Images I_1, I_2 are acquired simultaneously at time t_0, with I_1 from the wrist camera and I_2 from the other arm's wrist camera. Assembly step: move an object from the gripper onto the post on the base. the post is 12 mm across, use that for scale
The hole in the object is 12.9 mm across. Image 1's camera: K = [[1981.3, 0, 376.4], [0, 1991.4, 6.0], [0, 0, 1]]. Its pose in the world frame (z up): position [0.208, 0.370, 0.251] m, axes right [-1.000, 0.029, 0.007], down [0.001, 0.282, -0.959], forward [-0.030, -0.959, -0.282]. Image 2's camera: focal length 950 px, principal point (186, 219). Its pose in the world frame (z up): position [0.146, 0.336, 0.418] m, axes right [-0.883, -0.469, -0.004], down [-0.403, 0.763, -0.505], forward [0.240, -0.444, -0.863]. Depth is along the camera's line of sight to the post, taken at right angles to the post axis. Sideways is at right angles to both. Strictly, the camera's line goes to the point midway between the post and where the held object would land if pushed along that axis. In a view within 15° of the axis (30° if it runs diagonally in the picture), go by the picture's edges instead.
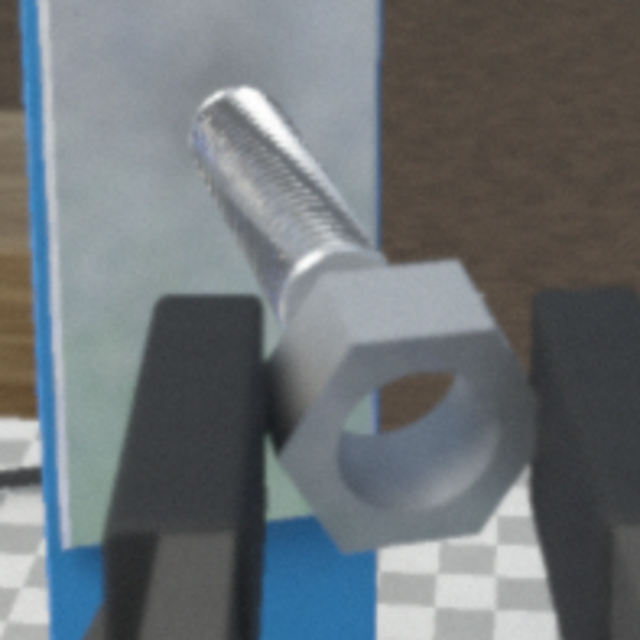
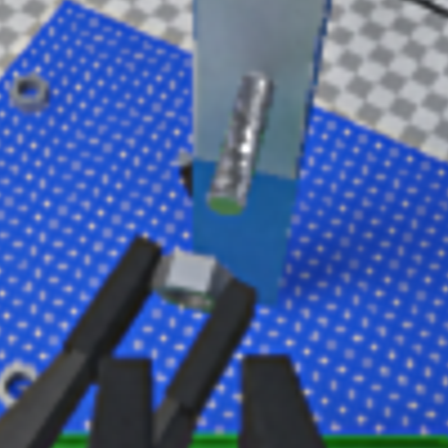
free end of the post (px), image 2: (225, 206)
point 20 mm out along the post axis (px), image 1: (398, 403)
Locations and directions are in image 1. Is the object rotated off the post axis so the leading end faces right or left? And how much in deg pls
right, 4°
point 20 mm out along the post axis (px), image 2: (209, 263)
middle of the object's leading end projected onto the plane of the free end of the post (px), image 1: (312, 248)
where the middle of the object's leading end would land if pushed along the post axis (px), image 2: (216, 194)
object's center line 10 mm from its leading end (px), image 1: (417, 441)
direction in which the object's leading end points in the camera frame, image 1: [-0.25, -0.40, 0.88]
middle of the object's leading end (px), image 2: (196, 265)
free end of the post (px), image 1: (340, 305)
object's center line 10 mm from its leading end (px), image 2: (187, 298)
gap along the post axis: 24.8 mm
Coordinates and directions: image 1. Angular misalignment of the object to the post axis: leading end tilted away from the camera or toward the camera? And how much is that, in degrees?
toward, 7°
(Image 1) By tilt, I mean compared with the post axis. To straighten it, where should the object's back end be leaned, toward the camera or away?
It should be leaned toward the camera.
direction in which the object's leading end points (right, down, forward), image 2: [0.25, -0.90, 0.37]
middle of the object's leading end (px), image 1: (384, 367)
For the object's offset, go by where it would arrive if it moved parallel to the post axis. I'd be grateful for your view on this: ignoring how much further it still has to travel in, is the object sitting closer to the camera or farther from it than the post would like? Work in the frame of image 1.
closer
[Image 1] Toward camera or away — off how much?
6.5 mm toward the camera.
